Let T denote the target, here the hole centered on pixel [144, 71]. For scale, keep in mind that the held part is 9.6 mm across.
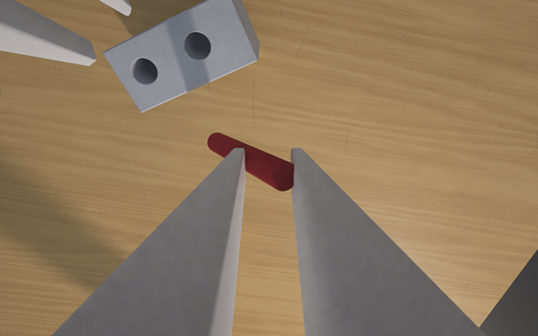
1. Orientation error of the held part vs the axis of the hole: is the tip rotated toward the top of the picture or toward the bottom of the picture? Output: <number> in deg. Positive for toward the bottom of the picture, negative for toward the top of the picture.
12

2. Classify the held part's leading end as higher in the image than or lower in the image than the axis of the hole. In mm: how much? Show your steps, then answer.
Tip at (216, 142), hole at (144, 71)
Gap along the axis ≈ 2.5 mm
Pushed straight in, it lands at (217, 140)
Its miss has a component of 69.1 px toward the bottom of the picture
Scale that way ≈ 2.11 px/mm
Offset = 69.1 / 2.11 = 32.7 mm
=> 32.7 mm lower

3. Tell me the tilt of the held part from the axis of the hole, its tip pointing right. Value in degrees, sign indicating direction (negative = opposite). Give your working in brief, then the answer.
Tip at (216, 142)
50 mm back along its center line: (262, 165)
If it were straight, that would be at (198, 201)
The difference has a component of 64.2 px right
At about 2.87 px/mm, that's 64.2 / 2.87 = 22.4 mm
Its back end leans asin(22.4 / 50) = 27° that way, so its tip points left
=> -27
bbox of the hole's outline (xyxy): [131, 58, 157, 84]
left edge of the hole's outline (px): (131, 71)
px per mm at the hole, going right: 2.3
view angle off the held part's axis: 21°
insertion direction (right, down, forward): [0.00, -0.48, 0.88]
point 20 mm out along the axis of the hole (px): (127, 83)
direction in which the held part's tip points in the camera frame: [-0.45, -0.23, 0.86]
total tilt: 30°
